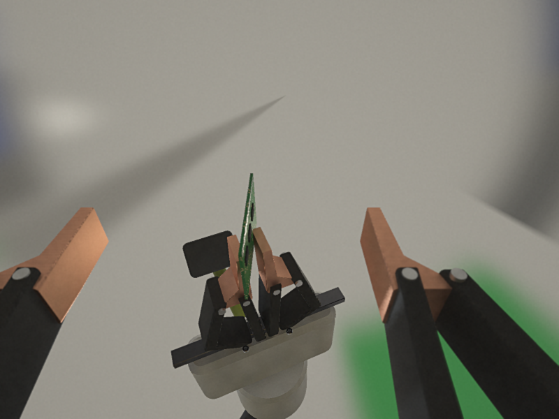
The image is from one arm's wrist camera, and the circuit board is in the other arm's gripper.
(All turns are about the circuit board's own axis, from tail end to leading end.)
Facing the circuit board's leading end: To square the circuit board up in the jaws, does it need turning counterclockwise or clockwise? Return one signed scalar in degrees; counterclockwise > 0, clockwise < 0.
24

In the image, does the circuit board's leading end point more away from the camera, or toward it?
toward
